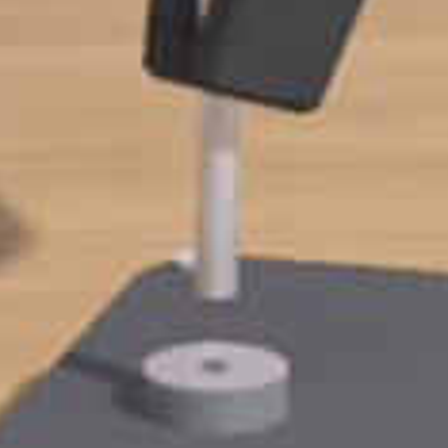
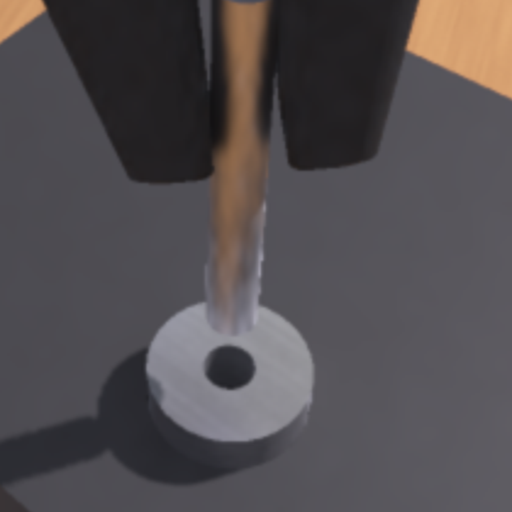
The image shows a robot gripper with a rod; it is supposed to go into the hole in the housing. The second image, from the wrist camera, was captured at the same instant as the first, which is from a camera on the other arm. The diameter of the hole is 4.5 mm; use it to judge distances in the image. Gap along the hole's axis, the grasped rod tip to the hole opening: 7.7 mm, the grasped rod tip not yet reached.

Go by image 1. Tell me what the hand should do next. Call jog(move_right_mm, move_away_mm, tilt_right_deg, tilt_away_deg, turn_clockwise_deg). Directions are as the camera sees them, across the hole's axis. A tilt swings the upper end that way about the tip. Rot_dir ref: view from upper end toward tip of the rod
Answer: jog(0.0, 0.0, 0, 0, 0)
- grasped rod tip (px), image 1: (215, 291)
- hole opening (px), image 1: (215, 366)
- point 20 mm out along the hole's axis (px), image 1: (217, 169)
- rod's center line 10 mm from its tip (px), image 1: (217, 192)
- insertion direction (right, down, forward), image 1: [0.02, 0.93, 0.37]
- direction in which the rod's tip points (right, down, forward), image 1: [0.01, 0.93, 0.37]
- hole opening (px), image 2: (229, 367)
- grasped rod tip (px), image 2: (231, 314)
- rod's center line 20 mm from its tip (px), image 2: (239, 140)
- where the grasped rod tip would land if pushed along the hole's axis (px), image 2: (229, 367)
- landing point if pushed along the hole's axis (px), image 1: (215, 366)
